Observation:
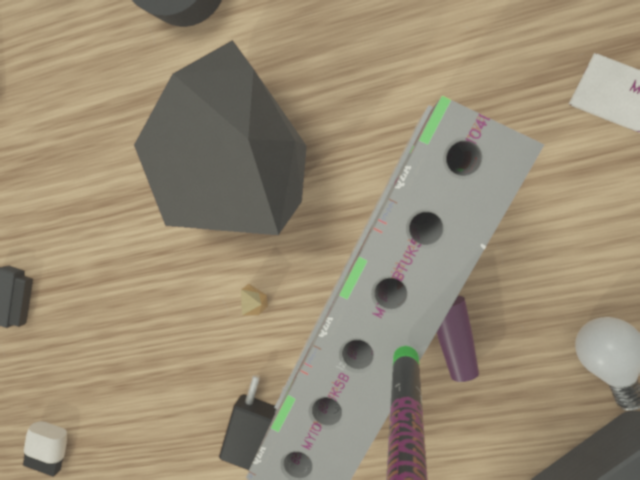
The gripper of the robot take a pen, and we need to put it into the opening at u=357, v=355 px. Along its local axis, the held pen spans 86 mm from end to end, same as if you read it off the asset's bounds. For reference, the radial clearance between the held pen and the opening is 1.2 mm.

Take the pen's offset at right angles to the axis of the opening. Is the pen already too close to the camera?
Yes
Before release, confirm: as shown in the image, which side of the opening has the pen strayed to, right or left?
Right
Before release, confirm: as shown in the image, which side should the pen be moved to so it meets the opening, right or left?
Left
